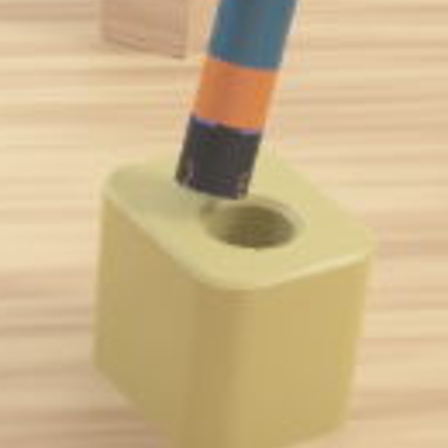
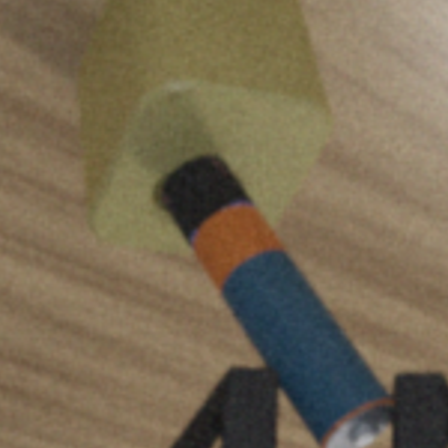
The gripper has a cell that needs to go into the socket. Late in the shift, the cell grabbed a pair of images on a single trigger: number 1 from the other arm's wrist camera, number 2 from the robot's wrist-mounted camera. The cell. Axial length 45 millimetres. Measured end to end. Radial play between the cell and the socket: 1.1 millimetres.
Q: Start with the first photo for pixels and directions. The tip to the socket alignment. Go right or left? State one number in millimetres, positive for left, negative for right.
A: -6.1

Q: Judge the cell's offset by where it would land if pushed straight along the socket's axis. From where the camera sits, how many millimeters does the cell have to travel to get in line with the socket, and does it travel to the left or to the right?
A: 6.1 mm, to the right

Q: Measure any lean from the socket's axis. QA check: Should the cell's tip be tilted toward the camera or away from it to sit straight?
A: The tip should be tilted 17° away from the camera.

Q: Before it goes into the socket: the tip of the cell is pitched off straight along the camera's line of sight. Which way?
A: Toward the lens

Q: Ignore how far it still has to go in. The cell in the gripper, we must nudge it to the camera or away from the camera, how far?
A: To the camera, 3.3 mm.

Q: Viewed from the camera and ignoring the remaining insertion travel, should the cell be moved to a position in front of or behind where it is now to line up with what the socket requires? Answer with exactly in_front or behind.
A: in_front

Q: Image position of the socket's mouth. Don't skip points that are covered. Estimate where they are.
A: (250, 221)

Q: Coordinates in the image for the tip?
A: (210, 188)

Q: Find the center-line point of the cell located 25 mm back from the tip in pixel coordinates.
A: (254, 15)

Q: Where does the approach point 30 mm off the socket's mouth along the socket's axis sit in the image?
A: (272, 25)

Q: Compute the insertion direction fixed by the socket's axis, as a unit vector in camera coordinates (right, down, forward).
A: [-0.04, 0.80, 0.60]

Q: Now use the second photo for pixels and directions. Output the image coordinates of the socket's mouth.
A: (196, 197)

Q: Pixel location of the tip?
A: (193, 181)

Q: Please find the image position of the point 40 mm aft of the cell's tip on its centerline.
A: (343, 404)

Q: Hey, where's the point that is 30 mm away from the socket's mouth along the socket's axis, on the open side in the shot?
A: (228, 377)

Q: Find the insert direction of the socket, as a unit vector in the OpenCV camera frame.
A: [-0.23, -0.71, 0.66]

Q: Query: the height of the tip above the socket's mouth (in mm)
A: 2.7 mm

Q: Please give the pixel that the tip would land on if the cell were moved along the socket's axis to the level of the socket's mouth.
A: (191, 167)

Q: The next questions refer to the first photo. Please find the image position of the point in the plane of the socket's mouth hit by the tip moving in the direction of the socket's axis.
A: (208, 205)
